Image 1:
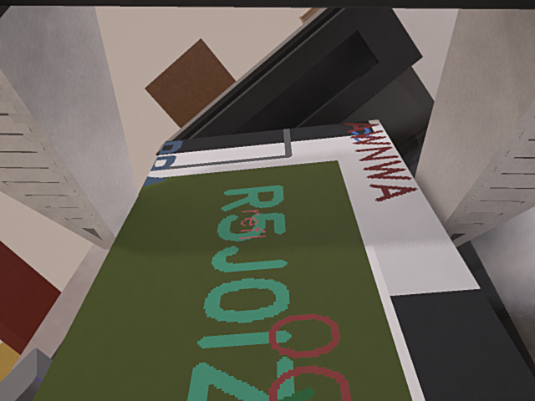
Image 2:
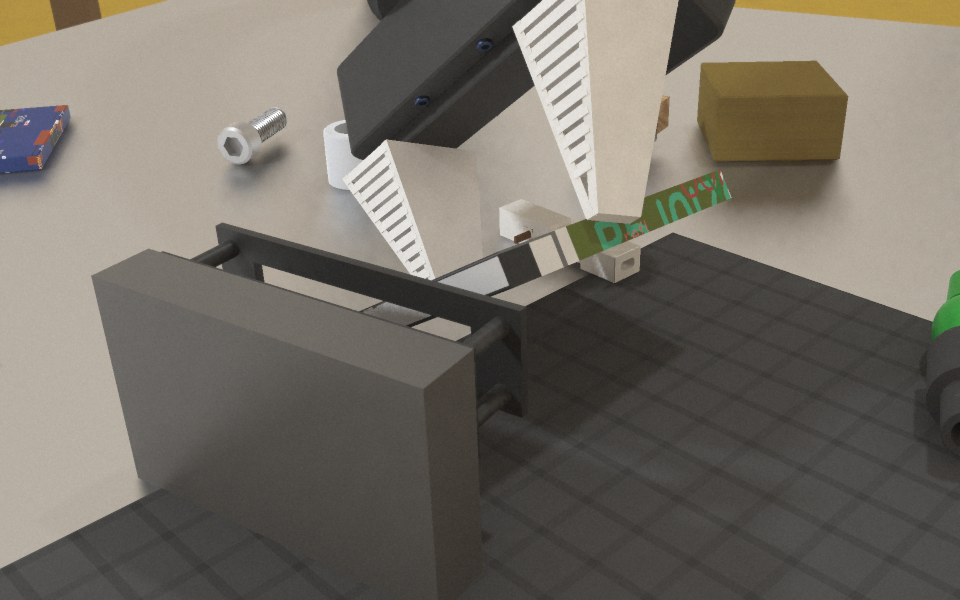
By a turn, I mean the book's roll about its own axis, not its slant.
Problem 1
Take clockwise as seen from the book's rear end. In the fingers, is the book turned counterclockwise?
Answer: Yes
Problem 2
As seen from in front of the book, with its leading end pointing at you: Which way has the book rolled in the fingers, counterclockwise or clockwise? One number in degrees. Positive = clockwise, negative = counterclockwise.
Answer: 7
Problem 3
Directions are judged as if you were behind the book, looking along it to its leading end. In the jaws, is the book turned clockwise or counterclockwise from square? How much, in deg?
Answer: Counterclockwise, 7 degrees
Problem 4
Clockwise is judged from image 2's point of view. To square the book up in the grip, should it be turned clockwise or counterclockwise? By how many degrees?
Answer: Counterclockwise, 7 degrees
